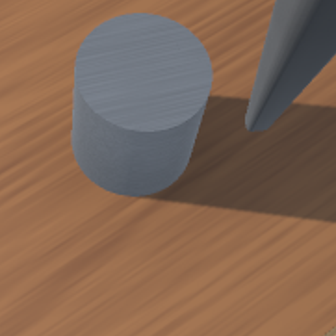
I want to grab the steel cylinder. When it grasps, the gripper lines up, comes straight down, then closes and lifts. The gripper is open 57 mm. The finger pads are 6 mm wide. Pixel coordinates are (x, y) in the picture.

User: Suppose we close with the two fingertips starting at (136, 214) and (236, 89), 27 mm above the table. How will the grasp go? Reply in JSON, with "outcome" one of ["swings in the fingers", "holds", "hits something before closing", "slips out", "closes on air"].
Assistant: {"outcome": "slips out"}
